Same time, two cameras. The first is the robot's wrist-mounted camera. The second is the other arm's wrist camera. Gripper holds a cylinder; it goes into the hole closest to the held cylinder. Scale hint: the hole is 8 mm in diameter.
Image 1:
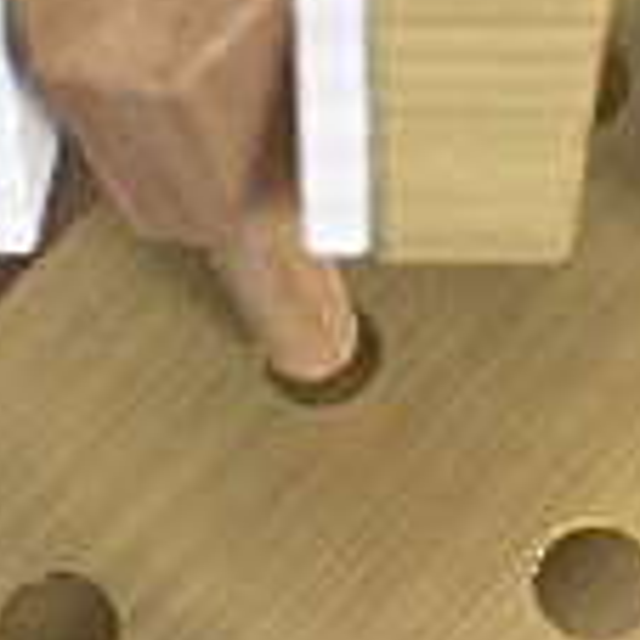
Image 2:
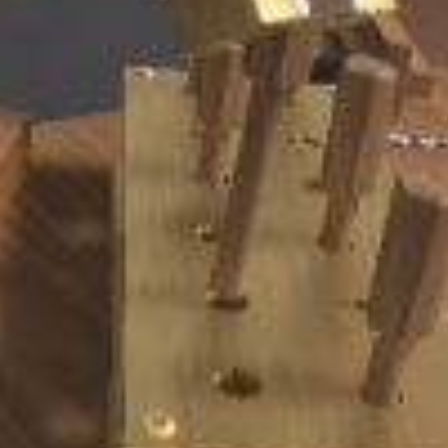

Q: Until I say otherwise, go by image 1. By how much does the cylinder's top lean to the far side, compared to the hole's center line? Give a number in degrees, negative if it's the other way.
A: -4

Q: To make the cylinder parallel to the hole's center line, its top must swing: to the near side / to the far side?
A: far side

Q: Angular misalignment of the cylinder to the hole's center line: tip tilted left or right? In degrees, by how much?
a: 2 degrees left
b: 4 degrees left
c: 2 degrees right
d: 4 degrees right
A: c

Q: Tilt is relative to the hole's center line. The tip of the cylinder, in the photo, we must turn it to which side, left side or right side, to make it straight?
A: left

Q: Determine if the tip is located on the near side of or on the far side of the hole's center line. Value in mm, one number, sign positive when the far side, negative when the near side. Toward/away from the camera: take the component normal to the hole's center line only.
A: 0.5

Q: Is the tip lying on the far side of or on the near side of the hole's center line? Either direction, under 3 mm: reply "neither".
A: neither

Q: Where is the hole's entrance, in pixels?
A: (320, 348)

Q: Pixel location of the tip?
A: (309, 333)

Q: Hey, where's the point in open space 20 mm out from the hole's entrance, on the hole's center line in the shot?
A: (288, 250)

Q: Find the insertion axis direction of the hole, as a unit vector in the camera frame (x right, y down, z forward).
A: [0.05, 0.24, 0.97]

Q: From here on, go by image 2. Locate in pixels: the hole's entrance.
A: (227, 300)

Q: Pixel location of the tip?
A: (225, 288)

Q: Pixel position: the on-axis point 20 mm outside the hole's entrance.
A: (243, 199)

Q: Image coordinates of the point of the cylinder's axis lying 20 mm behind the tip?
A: (247, 190)

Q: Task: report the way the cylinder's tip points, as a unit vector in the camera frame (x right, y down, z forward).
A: [-0.14, 0.73, 0.67]

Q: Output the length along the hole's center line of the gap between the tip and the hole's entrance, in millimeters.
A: 2.4

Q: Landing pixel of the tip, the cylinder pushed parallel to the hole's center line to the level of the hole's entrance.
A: (224, 300)

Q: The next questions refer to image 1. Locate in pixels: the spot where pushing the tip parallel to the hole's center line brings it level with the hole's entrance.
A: (313, 343)

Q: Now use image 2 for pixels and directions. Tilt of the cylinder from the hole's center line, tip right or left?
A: left

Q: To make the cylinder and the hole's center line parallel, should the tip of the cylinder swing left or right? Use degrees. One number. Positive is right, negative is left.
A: 3

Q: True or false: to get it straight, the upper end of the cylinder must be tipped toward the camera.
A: False

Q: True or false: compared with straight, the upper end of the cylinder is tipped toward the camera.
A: True
